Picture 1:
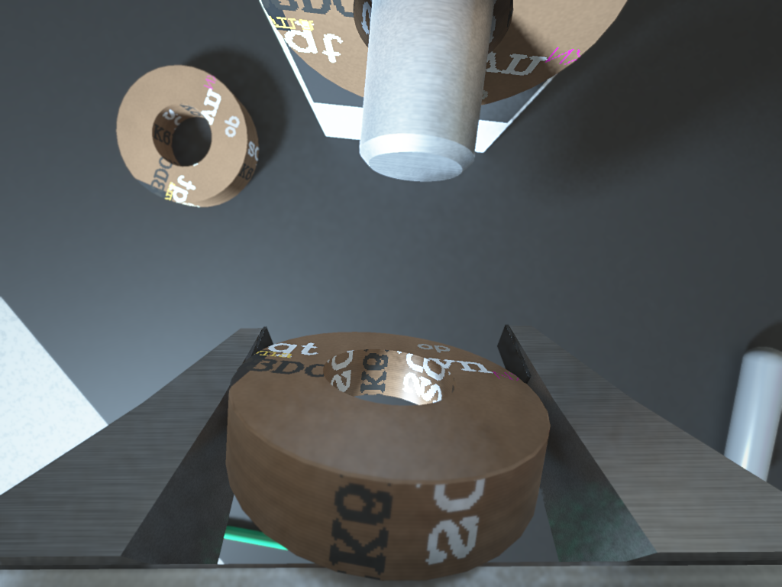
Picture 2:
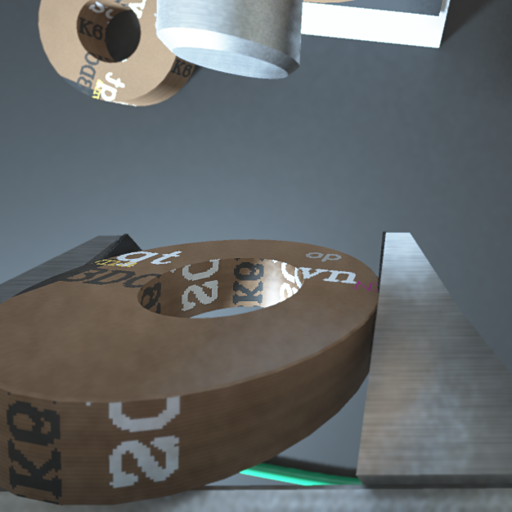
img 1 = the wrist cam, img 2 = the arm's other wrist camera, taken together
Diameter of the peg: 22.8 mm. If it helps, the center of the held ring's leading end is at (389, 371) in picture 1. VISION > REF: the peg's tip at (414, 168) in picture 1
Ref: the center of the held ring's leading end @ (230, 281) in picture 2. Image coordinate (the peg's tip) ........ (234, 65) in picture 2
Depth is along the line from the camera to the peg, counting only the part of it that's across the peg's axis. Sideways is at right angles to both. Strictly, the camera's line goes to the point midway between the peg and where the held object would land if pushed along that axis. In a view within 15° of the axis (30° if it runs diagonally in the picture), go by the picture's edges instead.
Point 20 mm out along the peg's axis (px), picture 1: (404, 267)
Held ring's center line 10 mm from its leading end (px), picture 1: (384, 412)
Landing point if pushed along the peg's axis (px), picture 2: (238, 68)
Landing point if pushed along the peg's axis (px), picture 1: (410, 171)
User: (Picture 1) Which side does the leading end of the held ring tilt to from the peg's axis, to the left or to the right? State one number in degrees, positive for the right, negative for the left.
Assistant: 0
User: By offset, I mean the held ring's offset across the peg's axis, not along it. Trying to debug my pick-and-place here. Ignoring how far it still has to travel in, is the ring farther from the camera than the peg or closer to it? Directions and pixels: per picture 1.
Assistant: Farther
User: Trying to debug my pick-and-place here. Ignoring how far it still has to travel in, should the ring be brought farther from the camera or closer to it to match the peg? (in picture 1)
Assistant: Closer
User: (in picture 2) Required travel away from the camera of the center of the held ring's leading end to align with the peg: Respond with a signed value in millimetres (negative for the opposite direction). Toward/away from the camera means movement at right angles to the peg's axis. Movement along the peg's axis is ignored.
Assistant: -2.5
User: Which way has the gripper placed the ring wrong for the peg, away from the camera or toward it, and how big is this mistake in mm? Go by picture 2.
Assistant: Away from the camera, 2.5 mm.
